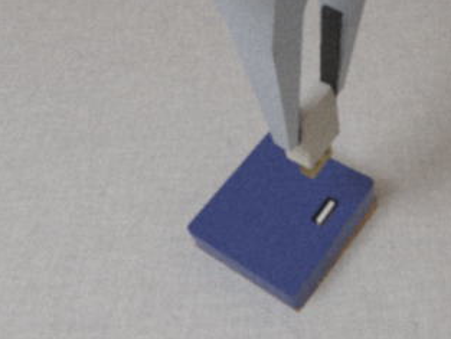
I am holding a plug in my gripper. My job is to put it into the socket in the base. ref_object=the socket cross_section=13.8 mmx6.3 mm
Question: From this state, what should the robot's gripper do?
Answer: It's lined up and straight, so push it straight in.
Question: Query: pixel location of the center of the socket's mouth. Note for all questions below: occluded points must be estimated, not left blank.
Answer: (325, 210)
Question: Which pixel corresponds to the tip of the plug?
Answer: (317, 163)
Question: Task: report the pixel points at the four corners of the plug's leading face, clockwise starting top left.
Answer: (320, 146), (333, 153), (313, 179), (299, 173)
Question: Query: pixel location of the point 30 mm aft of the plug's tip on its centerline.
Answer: (307, 108)
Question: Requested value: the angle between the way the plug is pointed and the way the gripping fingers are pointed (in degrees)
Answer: 7.3°
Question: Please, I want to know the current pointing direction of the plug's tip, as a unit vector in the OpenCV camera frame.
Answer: [0.10, 0.57, 0.82]
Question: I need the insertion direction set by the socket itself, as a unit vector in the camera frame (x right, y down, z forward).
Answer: [0.10, 0.57, 0.82]
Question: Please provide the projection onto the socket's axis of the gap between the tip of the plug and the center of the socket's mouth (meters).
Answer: 0.0350 m
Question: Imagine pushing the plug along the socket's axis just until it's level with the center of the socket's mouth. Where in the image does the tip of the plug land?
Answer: (325, 211)
